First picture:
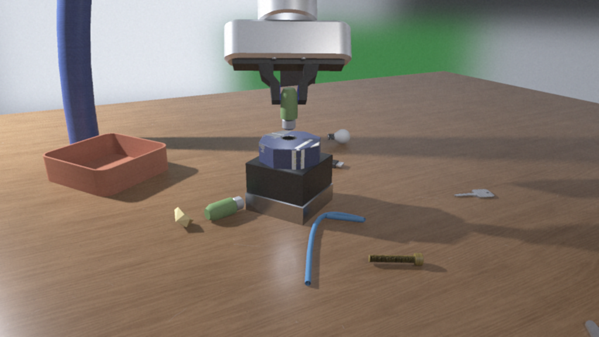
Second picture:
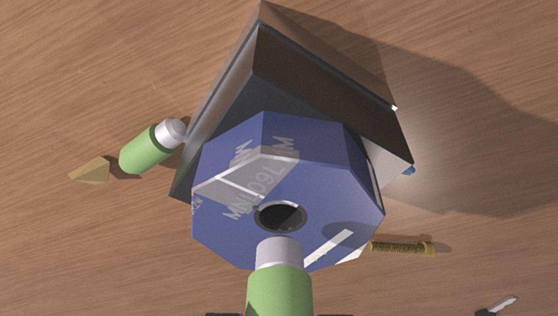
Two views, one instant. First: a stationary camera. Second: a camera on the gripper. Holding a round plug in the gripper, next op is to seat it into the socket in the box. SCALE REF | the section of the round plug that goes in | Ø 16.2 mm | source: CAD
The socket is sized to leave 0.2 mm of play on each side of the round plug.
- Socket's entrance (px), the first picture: [288, 137]
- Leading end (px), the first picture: [288, 128]
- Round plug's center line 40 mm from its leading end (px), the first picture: [289, 96]
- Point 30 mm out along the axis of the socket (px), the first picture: [288, 113]
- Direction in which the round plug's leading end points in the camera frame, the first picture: [-0.01, 0.93, 0.38]
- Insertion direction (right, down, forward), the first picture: [-0.01, 0.93, 0.38]
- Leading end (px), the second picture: [280, 244]
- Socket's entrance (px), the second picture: [280, 217]
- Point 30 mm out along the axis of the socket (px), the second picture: [279, 295]
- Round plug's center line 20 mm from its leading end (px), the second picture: [279, 300]
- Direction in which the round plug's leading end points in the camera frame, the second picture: [0.01, -0.68, 0.73]
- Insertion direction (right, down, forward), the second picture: [0.02, -0.68, 0.73]
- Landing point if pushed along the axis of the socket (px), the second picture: [280, 217]
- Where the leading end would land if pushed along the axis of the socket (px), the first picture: [288, 137]
